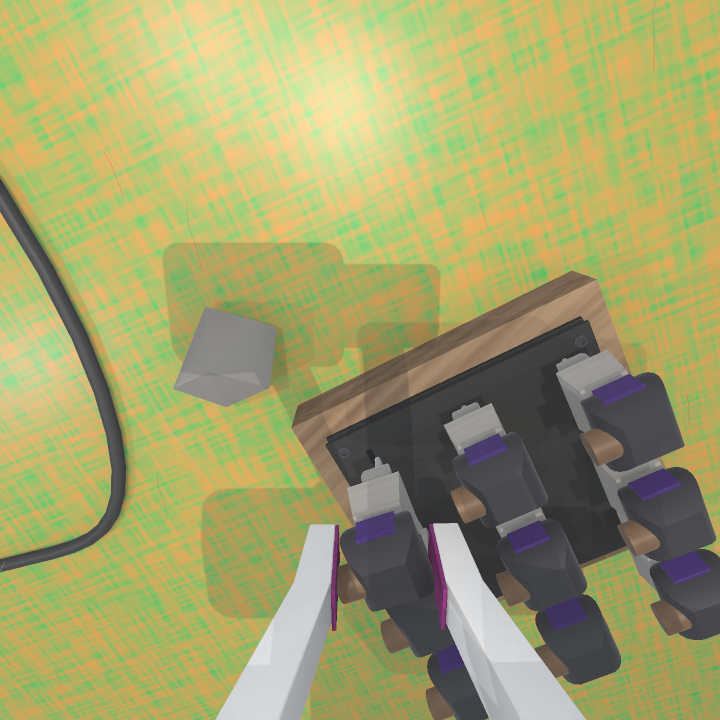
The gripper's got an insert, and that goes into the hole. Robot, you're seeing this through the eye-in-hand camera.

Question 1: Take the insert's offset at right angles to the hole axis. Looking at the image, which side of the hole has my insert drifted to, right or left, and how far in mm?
Right, 2.5 mm
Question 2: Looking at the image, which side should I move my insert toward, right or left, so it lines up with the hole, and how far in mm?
Left, 2.5 mm
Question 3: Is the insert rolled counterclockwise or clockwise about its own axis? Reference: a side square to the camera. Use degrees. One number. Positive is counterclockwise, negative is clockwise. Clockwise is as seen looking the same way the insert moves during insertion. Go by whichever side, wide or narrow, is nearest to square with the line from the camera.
+15
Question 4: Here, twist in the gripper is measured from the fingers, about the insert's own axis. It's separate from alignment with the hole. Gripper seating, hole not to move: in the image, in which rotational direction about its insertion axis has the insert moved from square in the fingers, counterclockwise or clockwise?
Counterclockwise
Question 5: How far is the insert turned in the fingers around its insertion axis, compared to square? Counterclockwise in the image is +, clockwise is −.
20°
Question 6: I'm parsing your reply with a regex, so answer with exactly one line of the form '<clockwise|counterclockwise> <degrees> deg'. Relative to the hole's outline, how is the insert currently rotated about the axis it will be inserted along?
clockwise 7 deg
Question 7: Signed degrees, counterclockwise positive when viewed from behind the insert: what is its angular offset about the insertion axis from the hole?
-7
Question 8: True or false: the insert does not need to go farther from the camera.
False
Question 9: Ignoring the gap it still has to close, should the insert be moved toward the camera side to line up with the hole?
No
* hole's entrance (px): (374, 460)
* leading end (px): (381, 467)
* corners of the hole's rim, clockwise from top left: (365, 451), (370, 448), (382, 469), (377, 471)
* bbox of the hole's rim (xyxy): [365, 448, 382, 471]
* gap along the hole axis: 8.0 mm
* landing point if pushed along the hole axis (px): (380, 457)
